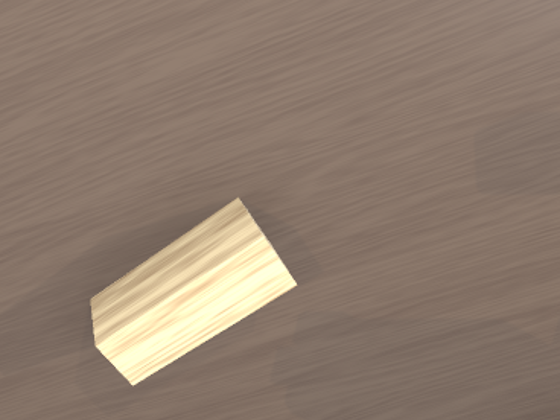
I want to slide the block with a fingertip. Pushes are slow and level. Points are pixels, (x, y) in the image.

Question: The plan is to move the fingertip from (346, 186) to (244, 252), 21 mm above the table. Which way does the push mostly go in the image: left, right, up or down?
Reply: left

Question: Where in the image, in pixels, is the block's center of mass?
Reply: (184, 292)

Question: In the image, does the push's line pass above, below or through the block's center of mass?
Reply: Through it

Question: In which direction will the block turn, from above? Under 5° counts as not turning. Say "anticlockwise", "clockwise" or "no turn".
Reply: no turn
